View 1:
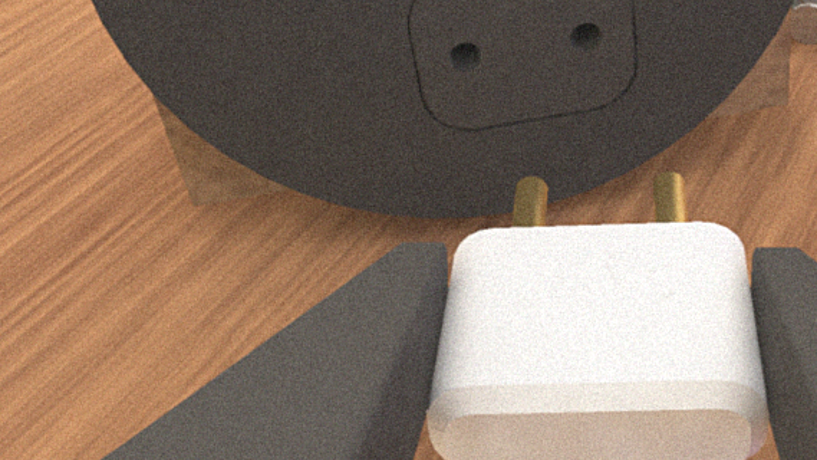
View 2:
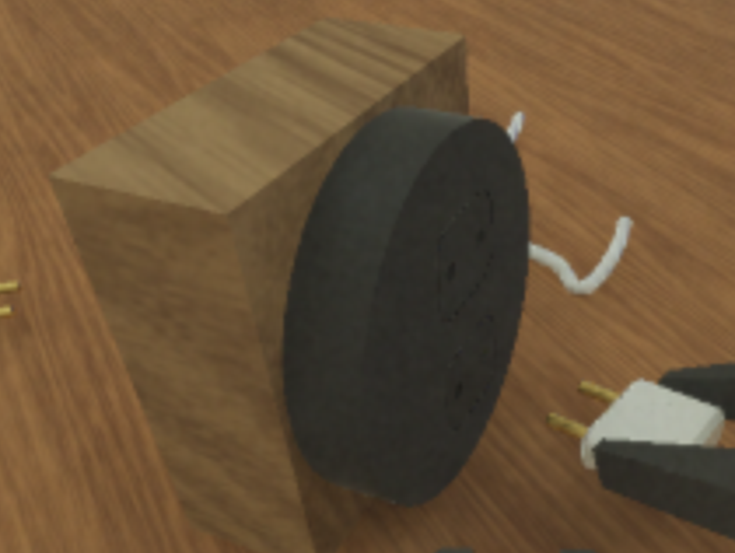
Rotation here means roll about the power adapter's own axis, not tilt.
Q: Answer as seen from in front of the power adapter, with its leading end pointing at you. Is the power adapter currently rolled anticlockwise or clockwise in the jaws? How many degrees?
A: clockwise, 3 degrees
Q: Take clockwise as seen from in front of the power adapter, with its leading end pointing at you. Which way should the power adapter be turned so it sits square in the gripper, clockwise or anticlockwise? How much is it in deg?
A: anticlockwise, 3 degrees
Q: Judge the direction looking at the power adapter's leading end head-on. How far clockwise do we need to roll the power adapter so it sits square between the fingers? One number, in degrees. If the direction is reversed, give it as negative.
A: -3
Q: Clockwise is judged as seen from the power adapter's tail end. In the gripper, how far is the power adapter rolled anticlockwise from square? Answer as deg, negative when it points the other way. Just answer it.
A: 3
